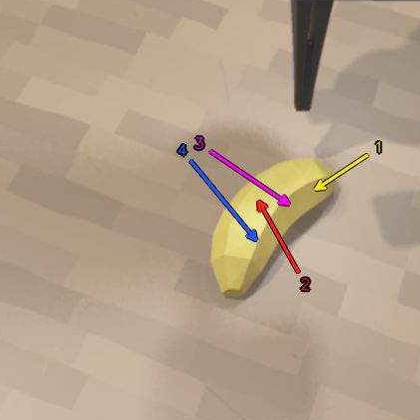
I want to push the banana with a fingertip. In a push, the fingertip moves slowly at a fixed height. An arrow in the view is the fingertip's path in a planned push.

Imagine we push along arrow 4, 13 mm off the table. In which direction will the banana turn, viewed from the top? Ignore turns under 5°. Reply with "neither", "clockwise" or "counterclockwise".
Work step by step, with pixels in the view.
The push goes from (191, 161) to (255, 239).
In the view, it goes mostly down.
The center of mass is at (268, 213).
The push's line passes left of the center of mass.
Pushing down, left of the center of mass, turns it counterclockwise.
Answer: counterclockwise
